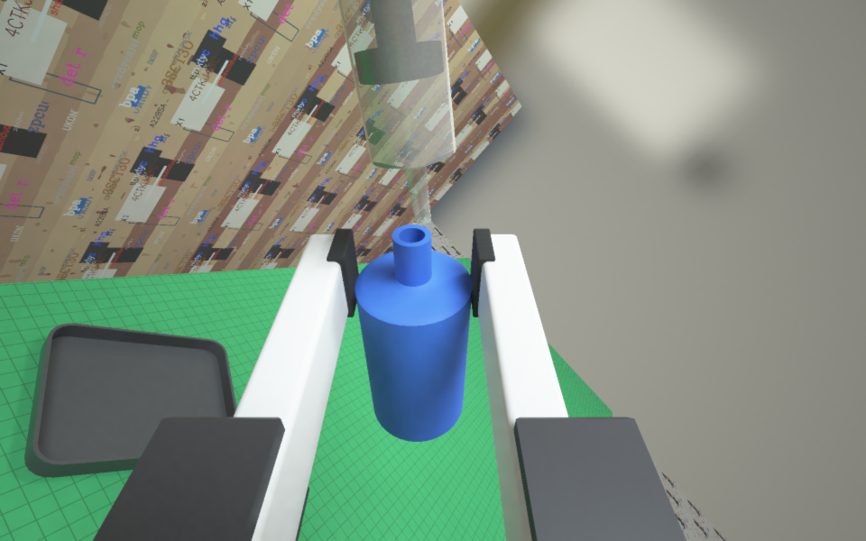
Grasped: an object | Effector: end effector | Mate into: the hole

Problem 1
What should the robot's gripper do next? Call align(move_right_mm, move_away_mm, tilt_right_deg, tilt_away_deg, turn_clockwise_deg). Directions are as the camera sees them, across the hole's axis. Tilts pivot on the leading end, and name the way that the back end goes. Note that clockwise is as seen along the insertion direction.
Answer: align(-3.4, 13.9, 7, -7, 0)
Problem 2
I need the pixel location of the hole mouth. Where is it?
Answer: [411, 235]
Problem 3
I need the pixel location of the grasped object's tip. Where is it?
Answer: [422, 220]
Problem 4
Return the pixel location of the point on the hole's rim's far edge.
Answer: [411, 227]
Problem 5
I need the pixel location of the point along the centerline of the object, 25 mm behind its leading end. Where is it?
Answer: [409, 128]
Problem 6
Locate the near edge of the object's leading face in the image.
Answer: [423, 224]
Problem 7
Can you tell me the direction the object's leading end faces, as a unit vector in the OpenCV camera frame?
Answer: [0.12, 0.84, 0.53]
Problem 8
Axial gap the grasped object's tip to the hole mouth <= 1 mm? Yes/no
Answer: no
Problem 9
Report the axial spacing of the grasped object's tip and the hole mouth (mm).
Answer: 14
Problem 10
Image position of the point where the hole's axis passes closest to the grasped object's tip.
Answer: [410, 196]
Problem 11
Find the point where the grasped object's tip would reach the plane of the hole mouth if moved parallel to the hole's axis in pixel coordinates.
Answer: [423, 261]
